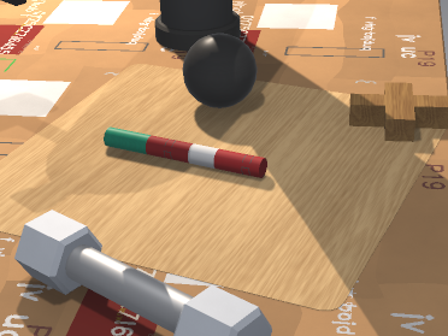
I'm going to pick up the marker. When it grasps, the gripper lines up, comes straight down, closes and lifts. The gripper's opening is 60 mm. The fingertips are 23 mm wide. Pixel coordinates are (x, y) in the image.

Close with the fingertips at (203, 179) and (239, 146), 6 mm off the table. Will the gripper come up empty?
No
